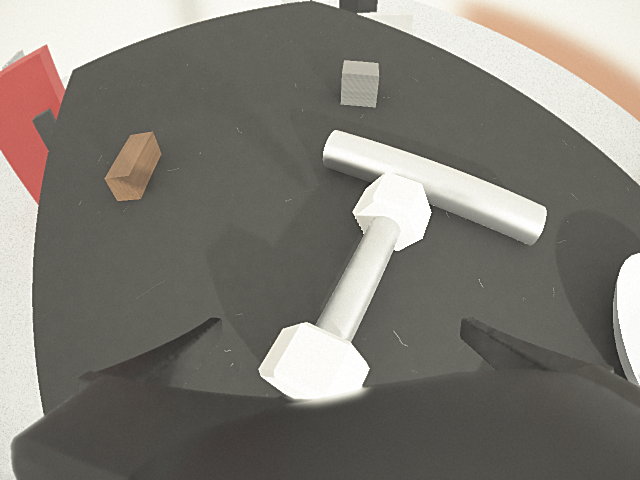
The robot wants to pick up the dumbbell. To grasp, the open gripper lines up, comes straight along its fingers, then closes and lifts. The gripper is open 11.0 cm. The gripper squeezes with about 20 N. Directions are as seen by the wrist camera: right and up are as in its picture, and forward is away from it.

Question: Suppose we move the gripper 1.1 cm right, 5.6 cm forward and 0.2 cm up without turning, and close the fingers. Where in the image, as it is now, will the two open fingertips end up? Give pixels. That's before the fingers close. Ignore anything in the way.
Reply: (265, 301) and (440, 301)

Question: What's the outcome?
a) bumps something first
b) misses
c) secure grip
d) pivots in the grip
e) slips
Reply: e

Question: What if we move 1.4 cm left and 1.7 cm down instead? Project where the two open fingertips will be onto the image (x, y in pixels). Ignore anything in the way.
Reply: (197, 359) and (430, 363)

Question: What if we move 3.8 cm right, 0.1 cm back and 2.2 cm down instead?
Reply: (306, 376) and (520, 361)

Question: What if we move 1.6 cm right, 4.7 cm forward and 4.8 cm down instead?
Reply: (274, 382) and (447, 378)

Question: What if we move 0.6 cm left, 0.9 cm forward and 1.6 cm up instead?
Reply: (215, 289) and (444, 291)

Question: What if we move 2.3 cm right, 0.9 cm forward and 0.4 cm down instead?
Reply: (274, 333) and (491, 327)

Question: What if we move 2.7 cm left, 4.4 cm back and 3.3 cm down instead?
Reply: (134, 431) and (430, 449)

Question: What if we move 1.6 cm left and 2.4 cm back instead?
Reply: (167, 340) and (447, 346)
